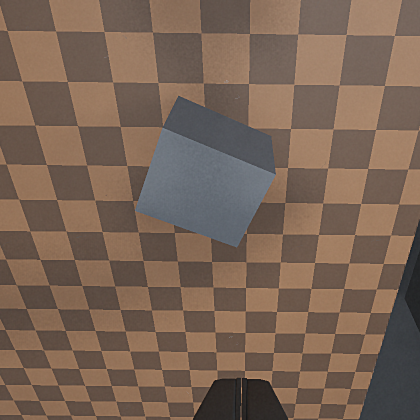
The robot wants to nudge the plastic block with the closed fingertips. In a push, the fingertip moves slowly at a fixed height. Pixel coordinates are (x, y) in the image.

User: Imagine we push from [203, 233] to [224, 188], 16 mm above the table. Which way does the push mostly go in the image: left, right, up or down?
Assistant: up

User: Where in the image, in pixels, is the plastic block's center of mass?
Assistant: [207, 171]

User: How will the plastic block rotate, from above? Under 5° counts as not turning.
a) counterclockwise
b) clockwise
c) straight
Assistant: a
